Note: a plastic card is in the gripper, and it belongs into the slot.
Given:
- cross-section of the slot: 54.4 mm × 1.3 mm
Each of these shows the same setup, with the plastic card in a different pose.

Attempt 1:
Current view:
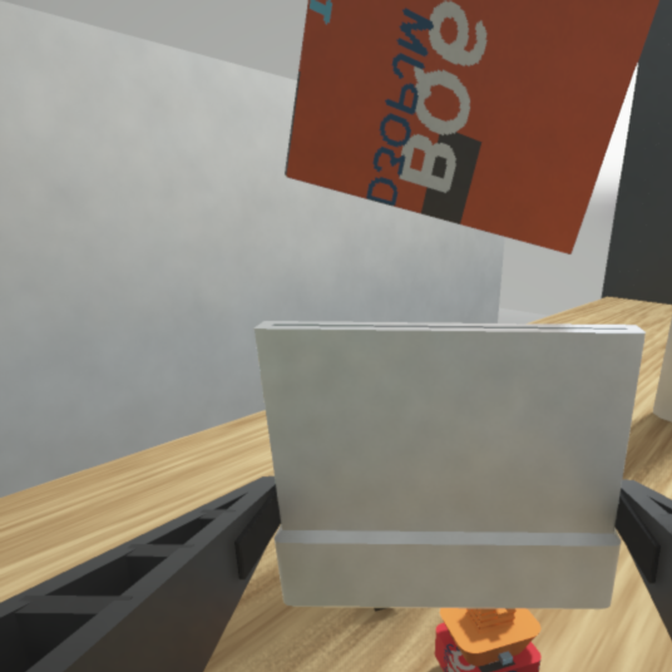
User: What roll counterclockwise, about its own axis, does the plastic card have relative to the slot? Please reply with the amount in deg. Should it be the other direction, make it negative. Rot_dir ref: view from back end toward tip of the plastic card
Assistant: 32
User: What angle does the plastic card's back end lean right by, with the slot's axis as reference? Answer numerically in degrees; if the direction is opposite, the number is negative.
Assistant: 15
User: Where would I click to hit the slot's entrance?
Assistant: (450, 326)
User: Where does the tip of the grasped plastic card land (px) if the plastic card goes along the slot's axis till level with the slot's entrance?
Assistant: (451, 312)

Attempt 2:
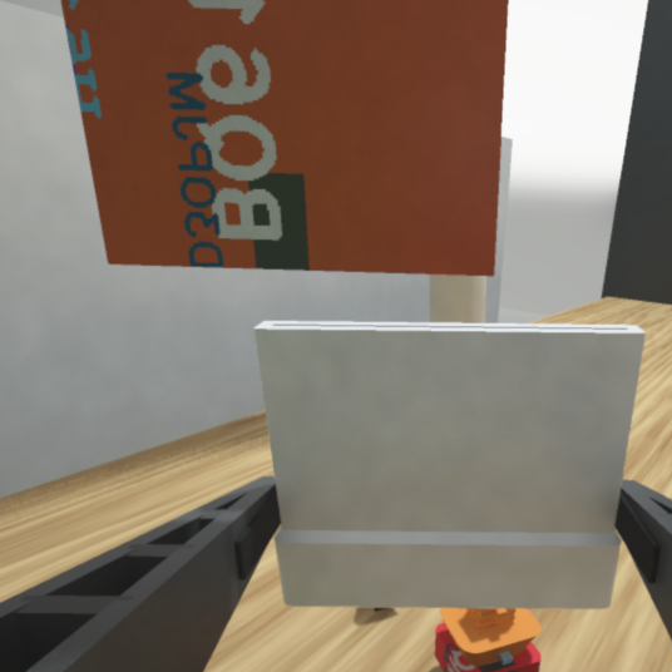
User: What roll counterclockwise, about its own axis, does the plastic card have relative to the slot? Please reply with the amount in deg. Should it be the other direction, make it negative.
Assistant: -2
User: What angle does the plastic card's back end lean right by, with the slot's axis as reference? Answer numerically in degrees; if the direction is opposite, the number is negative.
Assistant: 2
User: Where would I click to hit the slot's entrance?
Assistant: (450, 326)
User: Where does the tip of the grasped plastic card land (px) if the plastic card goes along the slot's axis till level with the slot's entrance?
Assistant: (307, 331)

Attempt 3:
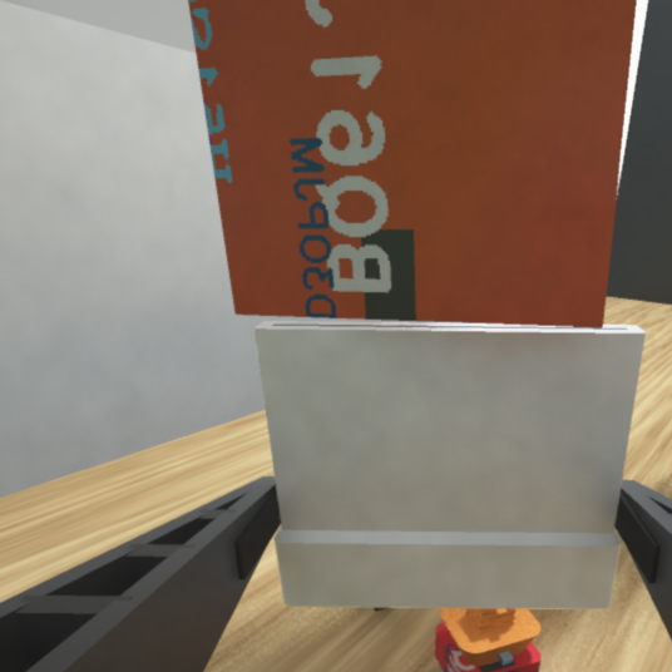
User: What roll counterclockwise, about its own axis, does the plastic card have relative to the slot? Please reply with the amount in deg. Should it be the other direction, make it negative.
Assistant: -12
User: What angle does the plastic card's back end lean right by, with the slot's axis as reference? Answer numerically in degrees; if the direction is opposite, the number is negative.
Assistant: -1
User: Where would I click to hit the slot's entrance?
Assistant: (450, 326)
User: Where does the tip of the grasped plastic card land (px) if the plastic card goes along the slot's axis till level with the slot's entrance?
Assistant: (408, 334)

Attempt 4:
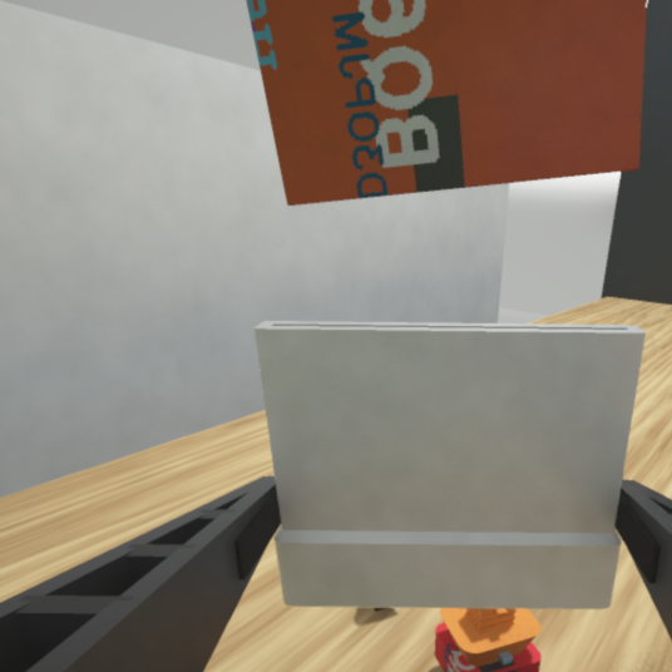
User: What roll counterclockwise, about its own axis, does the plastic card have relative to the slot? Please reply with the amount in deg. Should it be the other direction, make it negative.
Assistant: -5
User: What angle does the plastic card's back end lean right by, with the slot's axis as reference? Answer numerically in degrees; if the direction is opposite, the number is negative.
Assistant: -6
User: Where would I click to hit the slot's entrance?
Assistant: (450, 326)
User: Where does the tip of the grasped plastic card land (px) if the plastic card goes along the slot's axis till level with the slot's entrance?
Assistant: (454, 315)

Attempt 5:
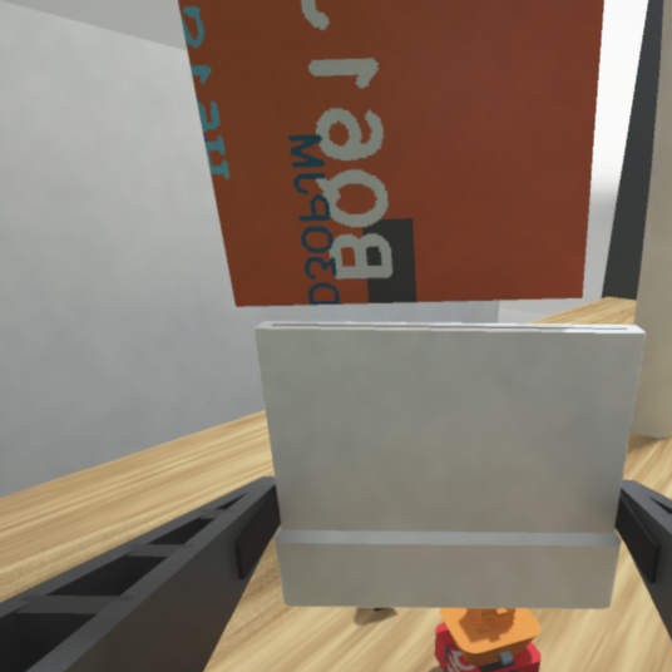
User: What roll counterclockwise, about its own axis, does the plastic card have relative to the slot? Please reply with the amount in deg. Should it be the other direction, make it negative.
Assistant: 0
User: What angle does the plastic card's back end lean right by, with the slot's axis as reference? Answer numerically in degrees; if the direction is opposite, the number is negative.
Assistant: -2
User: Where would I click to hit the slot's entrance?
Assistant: (450, 326)
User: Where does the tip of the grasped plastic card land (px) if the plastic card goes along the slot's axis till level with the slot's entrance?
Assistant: (409, 321)

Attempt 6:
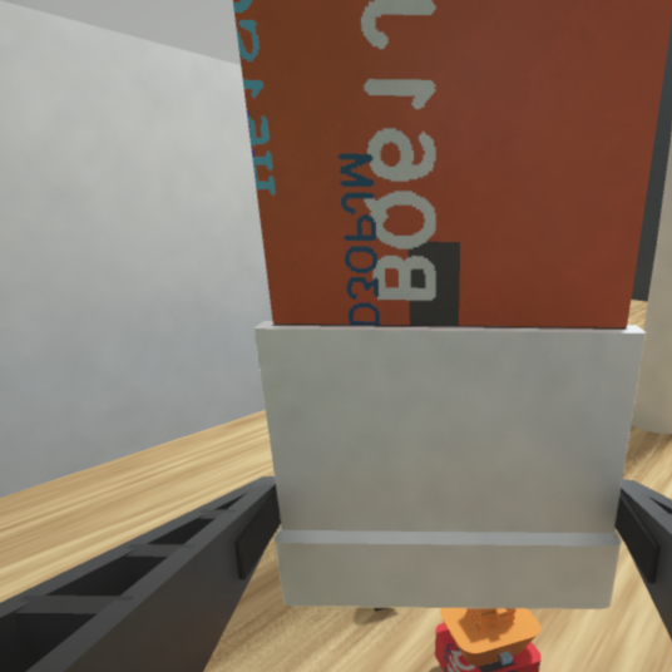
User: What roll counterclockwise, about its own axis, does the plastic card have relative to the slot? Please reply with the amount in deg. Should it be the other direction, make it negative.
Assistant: 0
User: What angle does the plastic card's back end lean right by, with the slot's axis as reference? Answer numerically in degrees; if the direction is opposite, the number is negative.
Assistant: 0
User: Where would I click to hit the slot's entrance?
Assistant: (450, 326)
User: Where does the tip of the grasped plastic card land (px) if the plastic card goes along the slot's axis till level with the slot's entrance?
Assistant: (450, 326)

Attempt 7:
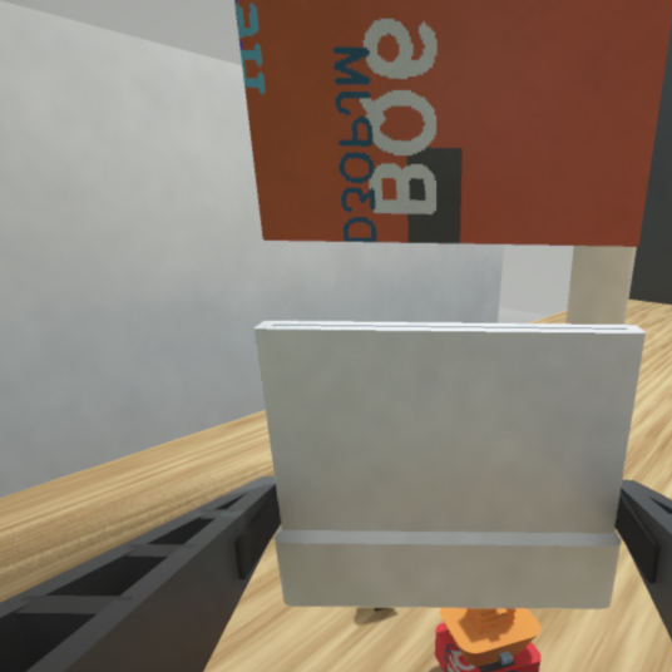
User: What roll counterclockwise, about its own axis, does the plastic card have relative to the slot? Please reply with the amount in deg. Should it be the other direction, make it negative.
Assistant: 0
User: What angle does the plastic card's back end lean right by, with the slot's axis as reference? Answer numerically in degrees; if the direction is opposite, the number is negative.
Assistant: 0
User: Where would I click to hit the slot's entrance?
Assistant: (450, 326)
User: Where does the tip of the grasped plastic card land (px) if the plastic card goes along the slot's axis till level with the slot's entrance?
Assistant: (450, 326)

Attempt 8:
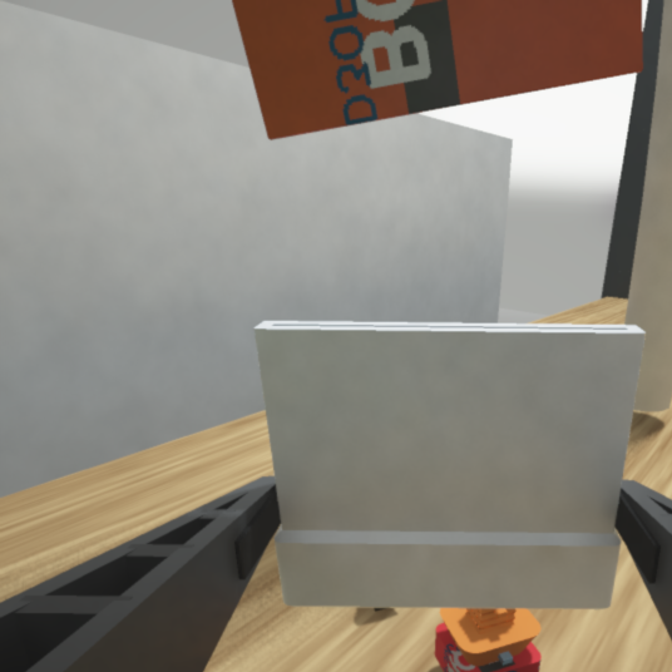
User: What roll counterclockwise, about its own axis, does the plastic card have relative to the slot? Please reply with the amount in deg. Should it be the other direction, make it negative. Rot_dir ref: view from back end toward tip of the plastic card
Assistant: 0
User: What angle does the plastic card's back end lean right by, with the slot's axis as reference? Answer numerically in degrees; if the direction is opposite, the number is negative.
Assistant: -10
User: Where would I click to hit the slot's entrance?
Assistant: (450, 326)
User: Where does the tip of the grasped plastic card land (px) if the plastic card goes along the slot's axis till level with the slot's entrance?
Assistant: (449, 316)
